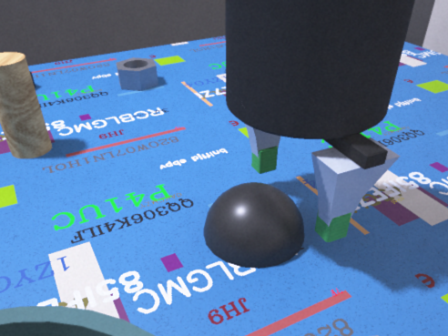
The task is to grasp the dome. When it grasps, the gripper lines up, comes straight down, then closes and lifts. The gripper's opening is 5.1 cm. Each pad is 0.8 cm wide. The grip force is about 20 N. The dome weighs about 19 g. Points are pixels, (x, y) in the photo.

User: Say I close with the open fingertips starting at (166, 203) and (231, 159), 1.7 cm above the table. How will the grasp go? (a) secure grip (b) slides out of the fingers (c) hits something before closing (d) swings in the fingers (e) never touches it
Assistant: e
